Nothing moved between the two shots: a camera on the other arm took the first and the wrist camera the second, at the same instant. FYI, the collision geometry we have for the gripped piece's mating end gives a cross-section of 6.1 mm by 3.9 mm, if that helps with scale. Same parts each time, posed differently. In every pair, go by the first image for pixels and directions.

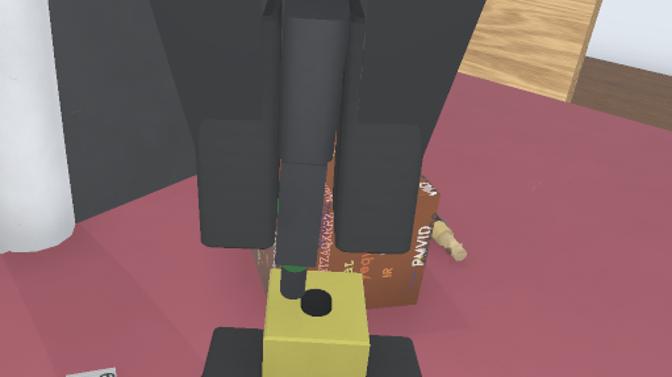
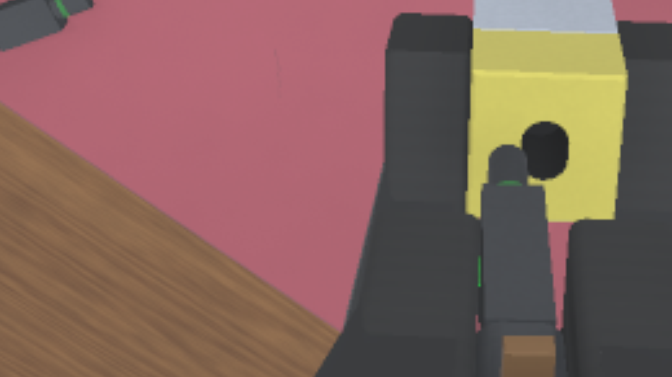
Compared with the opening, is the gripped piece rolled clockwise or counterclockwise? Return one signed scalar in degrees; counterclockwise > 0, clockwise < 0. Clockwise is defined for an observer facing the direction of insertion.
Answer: 0
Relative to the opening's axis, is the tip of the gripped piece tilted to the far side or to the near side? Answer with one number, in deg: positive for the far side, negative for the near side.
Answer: 7
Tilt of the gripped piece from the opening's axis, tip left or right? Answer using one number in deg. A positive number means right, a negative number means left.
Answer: -2
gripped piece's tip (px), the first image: [292, 286]
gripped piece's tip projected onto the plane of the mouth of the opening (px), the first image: [291, 301]

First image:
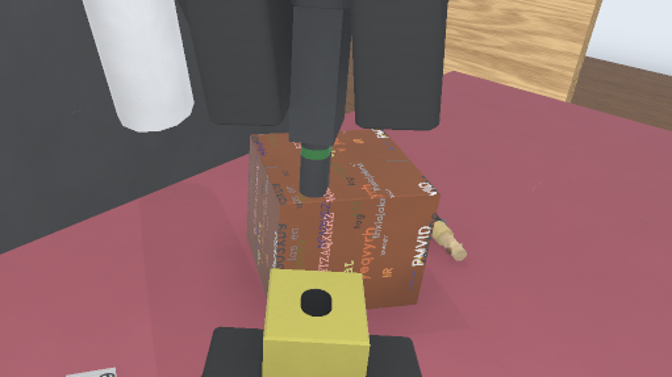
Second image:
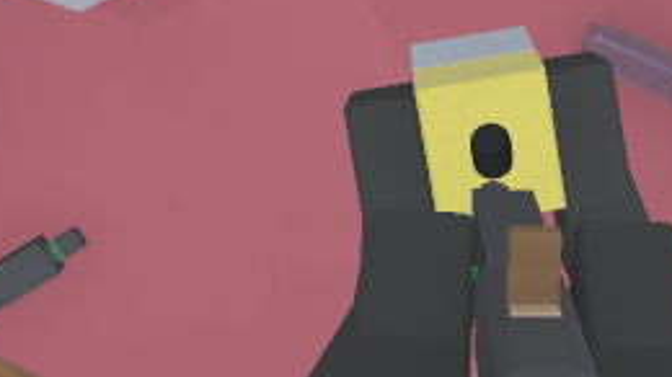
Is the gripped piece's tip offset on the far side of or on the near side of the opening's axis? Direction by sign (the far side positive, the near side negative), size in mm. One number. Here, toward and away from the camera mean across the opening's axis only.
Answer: 0.8
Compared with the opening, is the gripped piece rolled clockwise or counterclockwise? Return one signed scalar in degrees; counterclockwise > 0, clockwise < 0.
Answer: -11
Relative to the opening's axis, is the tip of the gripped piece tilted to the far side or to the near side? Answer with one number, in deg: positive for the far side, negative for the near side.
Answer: -1
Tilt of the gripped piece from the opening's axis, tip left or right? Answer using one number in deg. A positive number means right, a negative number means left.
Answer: 0
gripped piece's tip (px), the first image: [314, 188]
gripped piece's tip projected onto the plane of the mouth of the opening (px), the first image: [307, 298]

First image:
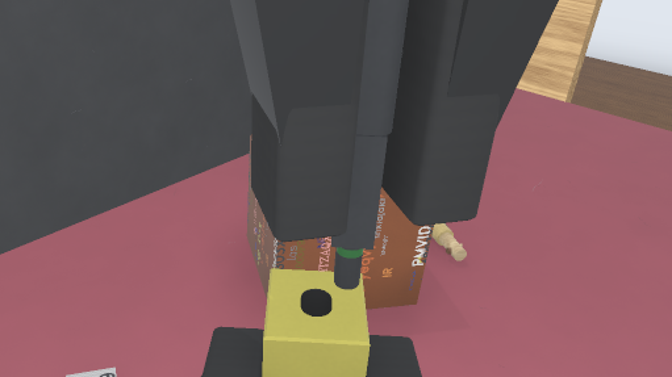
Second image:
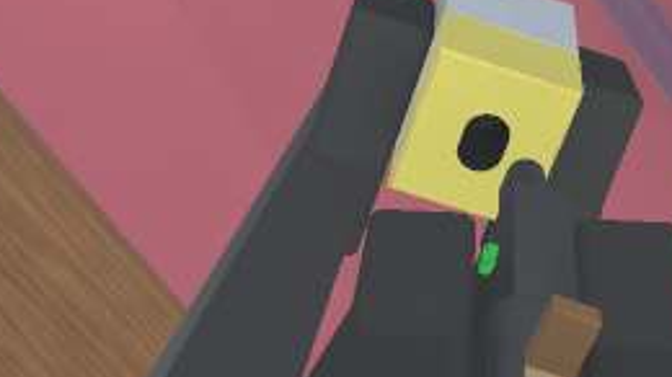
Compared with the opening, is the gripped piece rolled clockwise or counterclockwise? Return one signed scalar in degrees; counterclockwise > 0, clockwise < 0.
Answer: -2
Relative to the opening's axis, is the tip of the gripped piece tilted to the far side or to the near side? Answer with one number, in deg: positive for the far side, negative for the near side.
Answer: 0
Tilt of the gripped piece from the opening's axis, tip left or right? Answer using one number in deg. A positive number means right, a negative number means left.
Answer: 0
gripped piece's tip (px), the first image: [346, 278]
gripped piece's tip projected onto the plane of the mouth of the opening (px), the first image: [343, 304]

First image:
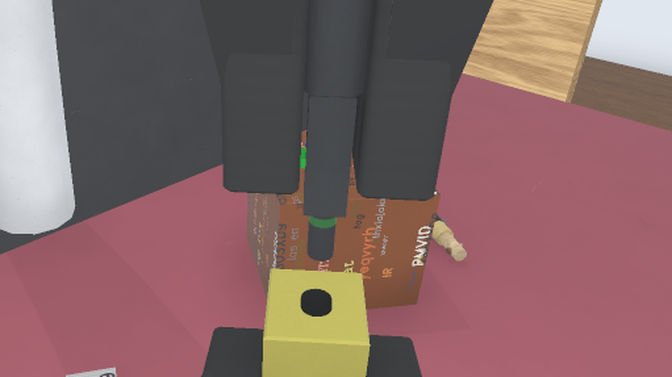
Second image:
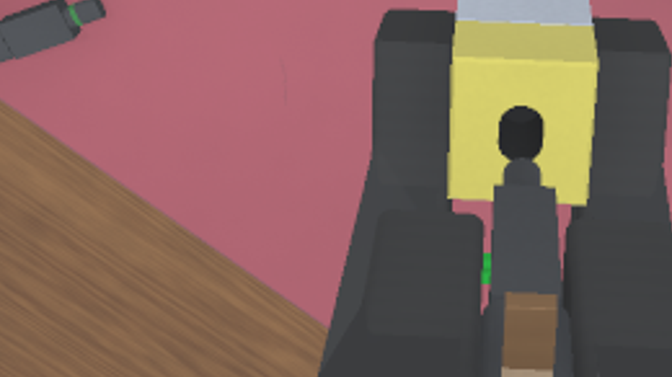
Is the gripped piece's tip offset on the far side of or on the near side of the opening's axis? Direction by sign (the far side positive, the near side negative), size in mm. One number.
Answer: 0.0
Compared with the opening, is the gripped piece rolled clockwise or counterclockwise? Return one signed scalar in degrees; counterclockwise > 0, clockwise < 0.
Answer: 0
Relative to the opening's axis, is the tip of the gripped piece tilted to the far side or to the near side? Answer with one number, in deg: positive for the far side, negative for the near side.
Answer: 0
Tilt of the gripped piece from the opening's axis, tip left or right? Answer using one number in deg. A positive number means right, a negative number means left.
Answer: 0
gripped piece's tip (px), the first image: [320, 250]
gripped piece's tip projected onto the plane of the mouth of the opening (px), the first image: [316, 302]

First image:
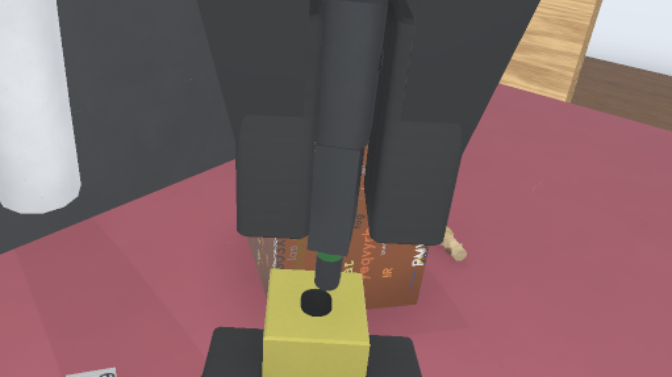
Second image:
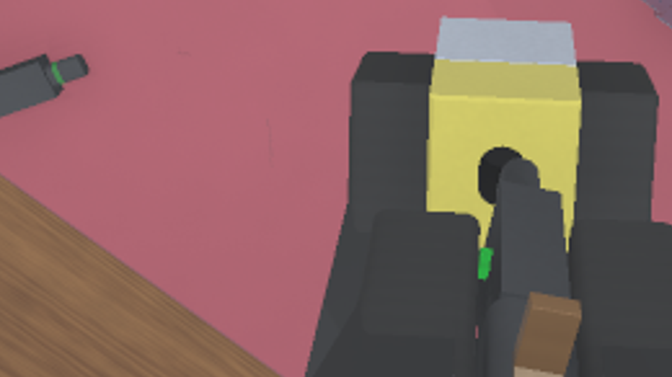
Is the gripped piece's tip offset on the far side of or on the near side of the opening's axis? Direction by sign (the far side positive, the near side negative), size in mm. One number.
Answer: 1.5
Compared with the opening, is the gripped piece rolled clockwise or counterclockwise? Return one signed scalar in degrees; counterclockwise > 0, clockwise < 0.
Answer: -10
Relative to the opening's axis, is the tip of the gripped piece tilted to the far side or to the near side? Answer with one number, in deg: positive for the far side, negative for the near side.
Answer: 3
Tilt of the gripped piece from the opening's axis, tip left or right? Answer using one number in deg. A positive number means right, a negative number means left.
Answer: -1
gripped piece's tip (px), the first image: [327, 278]
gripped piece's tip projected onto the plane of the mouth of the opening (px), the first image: [326, 297]
